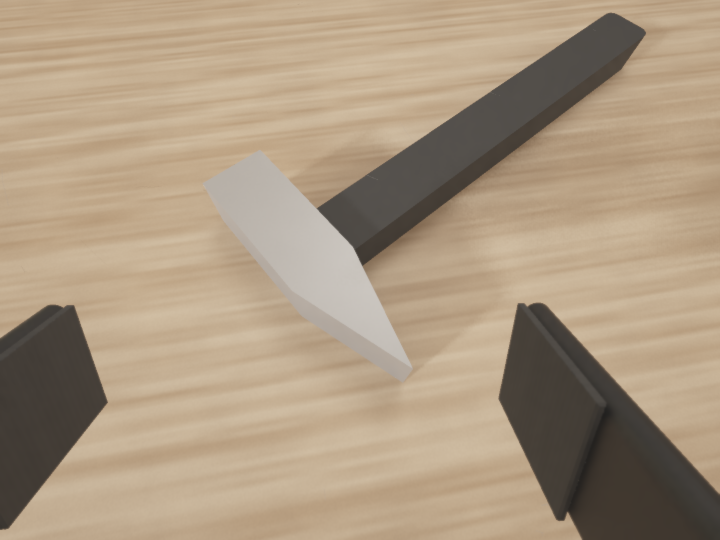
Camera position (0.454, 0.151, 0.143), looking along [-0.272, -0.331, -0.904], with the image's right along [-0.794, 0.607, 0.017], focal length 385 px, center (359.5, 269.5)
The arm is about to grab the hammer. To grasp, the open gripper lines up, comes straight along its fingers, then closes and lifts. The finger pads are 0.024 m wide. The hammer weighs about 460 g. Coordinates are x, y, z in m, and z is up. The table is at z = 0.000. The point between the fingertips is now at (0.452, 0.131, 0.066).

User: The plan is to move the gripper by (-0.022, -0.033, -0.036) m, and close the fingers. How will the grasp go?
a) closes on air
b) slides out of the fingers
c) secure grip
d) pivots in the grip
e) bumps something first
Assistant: b

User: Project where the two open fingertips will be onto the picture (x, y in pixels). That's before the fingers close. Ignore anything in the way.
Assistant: (188, 260) and (440, 260)

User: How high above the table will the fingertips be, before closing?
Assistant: 0.030 m
